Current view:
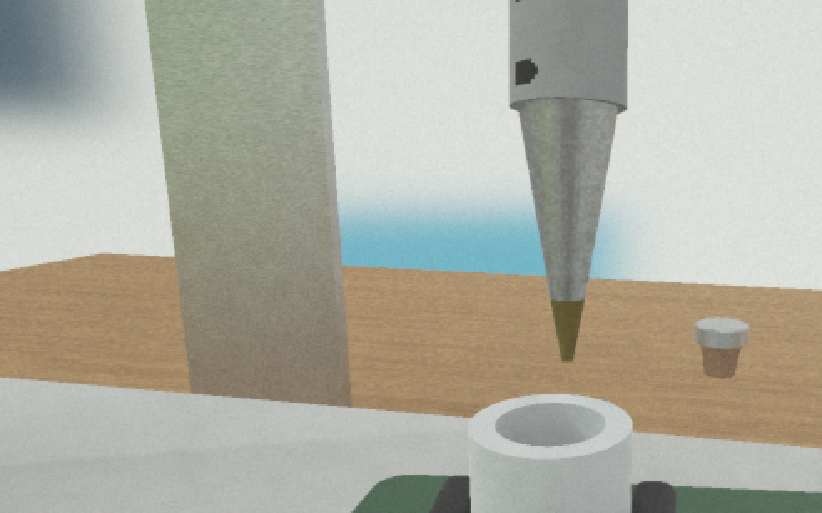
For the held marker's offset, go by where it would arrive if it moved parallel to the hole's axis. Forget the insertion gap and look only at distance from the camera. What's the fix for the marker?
Move it away from the camera.
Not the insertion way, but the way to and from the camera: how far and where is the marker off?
4.5 mm too close to the camera
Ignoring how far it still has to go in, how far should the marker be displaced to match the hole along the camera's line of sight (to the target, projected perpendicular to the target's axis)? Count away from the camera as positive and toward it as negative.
+4.5 mm
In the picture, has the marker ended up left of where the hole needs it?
No
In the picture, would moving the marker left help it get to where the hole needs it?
Yes
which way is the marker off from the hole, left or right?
right
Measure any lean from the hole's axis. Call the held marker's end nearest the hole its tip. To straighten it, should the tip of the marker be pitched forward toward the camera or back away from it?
The tip should be pitched back away from the camera.
